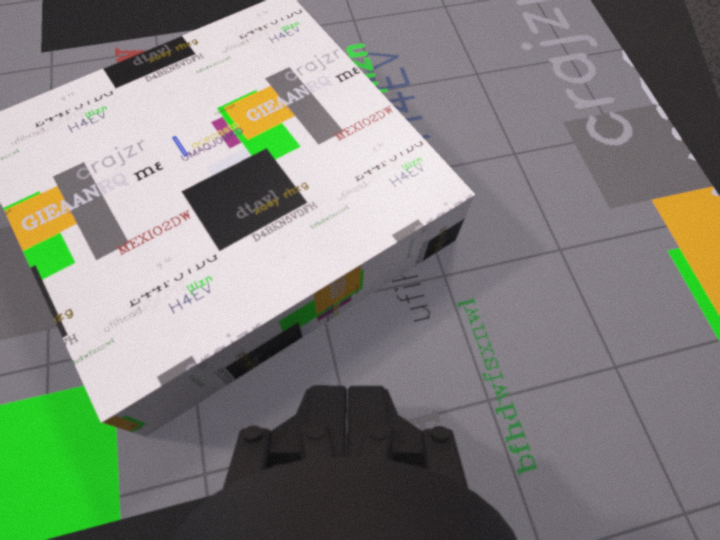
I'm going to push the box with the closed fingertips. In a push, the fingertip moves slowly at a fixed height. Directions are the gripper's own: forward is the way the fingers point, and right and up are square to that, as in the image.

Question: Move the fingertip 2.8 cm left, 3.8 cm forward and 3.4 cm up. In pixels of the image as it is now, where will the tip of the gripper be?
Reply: (265, 259)

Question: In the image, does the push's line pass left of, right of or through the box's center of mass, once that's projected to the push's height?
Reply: Through it

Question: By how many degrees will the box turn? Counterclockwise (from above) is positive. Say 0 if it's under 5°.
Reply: 0

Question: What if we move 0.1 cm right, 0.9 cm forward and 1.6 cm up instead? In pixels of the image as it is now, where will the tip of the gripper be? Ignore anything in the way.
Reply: (352, 354)
